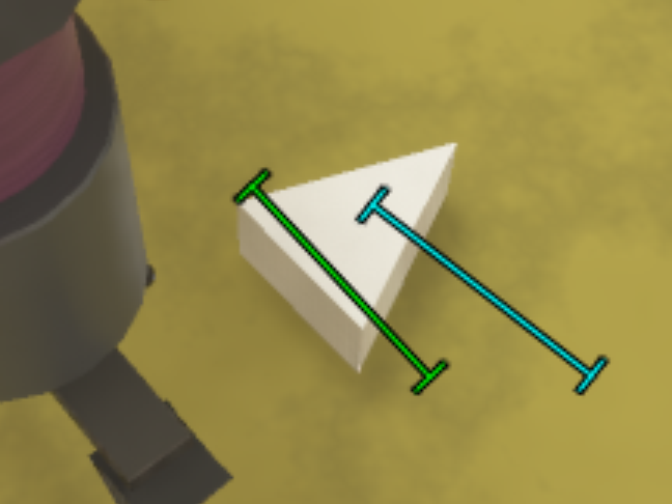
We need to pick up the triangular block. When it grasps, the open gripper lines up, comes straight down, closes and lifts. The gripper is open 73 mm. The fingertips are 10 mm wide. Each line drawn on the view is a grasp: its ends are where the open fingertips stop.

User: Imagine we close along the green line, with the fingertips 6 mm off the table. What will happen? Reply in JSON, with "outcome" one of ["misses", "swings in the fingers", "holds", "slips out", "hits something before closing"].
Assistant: {"outcome": "holds"}
